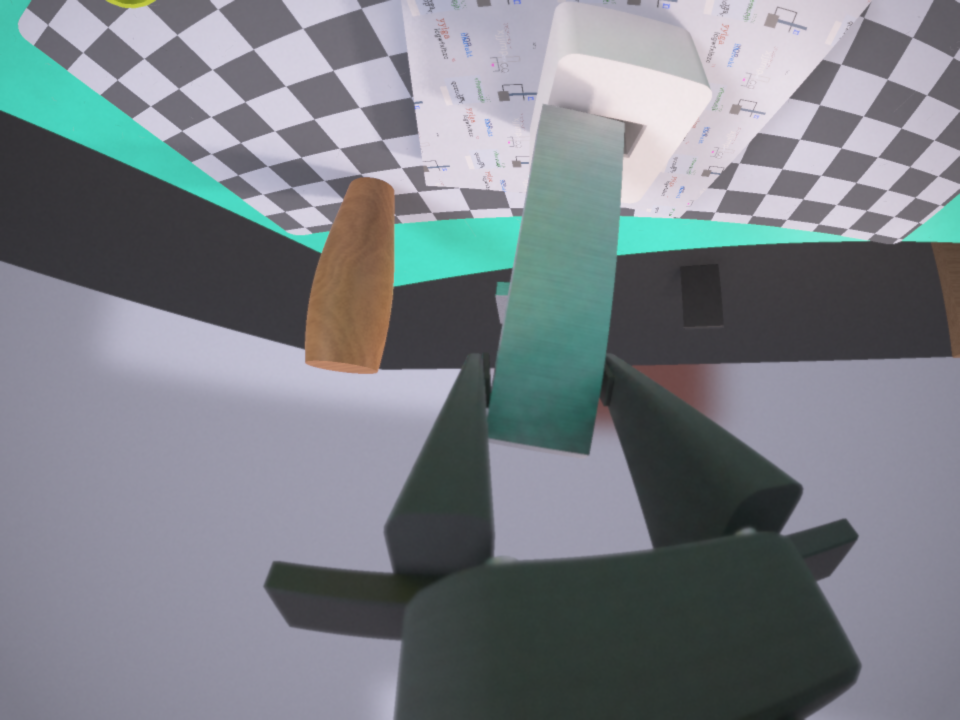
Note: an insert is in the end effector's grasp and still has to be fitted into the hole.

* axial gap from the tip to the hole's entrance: 5.3 mm

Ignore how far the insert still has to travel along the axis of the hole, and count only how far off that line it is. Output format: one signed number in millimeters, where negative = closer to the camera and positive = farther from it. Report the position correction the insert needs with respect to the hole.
11.5

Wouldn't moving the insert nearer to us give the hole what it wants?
No
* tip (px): (579, 125)
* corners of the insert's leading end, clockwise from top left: (546, 104), (620, 121), (608, 146), (540, 130)
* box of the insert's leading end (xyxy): [540, 104, 620, 146]

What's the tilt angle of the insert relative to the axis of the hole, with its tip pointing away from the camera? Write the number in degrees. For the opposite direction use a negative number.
-0.5
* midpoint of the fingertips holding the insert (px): (541, 366)
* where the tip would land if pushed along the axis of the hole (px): (578, 115)

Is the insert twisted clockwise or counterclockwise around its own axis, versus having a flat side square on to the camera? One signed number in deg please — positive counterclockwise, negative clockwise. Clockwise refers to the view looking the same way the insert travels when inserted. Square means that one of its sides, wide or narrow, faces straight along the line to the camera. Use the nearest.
-8.5

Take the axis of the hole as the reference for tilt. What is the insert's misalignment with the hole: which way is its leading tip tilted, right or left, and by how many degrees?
Right, 6.6 degrees

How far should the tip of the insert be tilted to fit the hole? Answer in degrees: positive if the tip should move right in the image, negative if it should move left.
-6.6°

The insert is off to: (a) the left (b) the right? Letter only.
a
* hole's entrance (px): (598, 134)
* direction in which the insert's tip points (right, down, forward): [0.19, -0.97, 0.14]
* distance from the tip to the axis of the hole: 13.5 mm
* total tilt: 6.6°
